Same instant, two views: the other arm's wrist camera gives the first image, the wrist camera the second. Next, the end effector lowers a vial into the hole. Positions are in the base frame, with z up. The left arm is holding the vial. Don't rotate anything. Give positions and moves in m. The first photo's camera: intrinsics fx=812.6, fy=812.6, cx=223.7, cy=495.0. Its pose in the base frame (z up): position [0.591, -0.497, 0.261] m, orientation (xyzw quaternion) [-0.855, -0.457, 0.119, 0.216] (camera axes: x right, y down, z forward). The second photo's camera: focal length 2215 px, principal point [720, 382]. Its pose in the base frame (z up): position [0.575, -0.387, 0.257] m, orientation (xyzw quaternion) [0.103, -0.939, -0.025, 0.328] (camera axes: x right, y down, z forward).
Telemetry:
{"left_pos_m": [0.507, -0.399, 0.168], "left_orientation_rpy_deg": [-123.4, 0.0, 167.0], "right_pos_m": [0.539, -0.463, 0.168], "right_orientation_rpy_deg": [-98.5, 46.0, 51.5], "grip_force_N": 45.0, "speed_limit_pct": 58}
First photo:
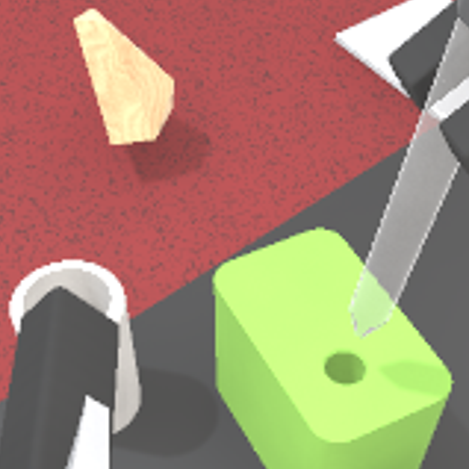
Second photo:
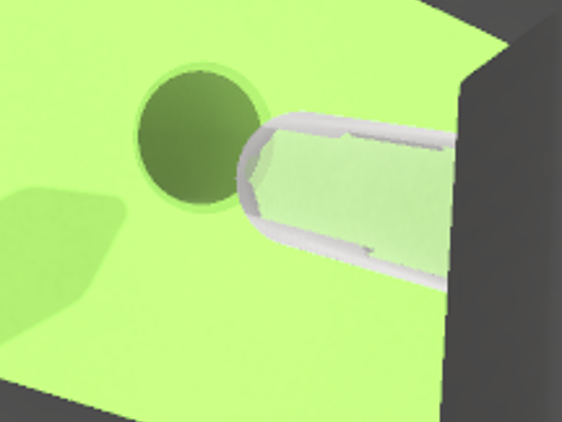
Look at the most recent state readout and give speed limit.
58%
